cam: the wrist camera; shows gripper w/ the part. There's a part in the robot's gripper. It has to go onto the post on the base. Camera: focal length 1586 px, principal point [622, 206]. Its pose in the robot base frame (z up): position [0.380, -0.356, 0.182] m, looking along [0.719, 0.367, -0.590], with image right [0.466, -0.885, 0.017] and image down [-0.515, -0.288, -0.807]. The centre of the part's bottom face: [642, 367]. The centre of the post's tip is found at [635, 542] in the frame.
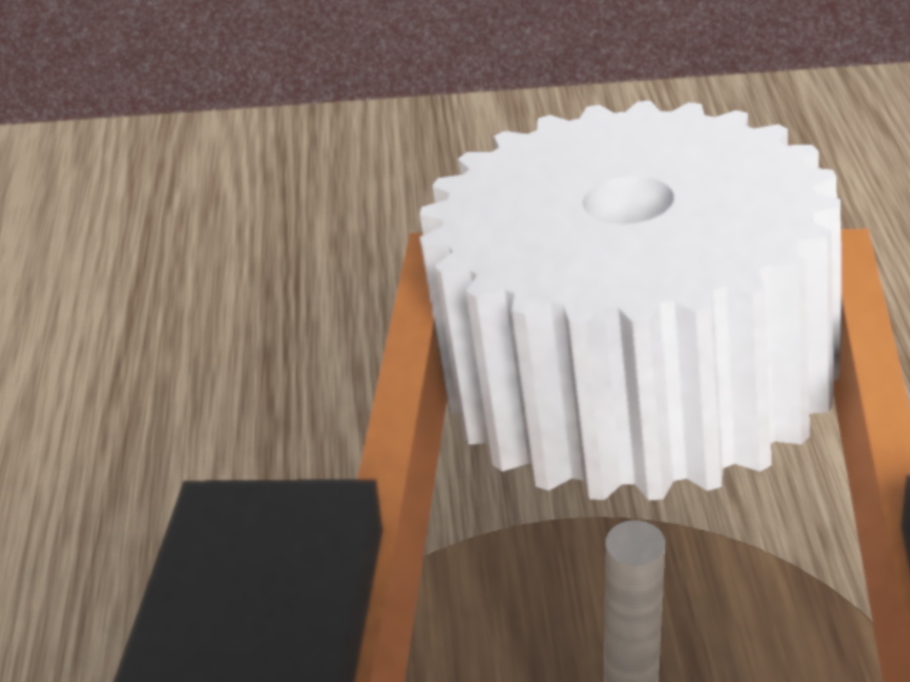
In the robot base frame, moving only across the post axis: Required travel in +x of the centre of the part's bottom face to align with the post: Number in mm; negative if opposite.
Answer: -2.9
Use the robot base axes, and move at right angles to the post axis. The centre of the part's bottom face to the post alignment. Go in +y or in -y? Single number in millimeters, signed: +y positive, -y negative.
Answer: -1.2
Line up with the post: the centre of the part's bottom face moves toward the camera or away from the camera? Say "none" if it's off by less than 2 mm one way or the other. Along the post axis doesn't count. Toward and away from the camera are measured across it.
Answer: toward
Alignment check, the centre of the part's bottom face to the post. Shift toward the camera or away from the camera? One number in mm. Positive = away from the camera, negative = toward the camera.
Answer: -3.1
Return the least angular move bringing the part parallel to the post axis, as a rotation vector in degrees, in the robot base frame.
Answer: [7, -2, 0]
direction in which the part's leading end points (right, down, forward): [0.08, 0.85, 0.52]
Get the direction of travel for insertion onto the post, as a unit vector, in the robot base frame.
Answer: [0.00, 0.00, -1.00]
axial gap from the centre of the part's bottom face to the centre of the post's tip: 20.0 mm
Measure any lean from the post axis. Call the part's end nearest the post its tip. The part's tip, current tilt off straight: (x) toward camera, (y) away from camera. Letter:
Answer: x
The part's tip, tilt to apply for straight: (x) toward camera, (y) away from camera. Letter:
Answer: y
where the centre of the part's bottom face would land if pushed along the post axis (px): [637, 518]
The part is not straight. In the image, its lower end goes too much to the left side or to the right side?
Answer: right
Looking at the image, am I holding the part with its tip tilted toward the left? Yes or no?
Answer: No
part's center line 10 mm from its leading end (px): [635, 276]
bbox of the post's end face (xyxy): [605, 520, 665, 565]
